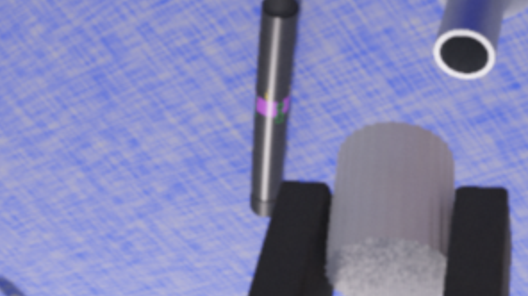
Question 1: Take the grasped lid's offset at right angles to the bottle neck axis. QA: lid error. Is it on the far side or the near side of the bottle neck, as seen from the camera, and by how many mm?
Far side, 1.9 mm

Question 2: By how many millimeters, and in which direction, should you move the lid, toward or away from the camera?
1.9 mm toward the camera

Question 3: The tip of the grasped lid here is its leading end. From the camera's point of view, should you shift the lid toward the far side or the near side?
The near side

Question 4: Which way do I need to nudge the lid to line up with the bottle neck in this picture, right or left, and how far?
Right, 6.1 mm

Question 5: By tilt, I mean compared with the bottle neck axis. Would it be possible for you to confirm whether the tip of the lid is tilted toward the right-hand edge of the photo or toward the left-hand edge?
It is tilted toward the left-hand edge.
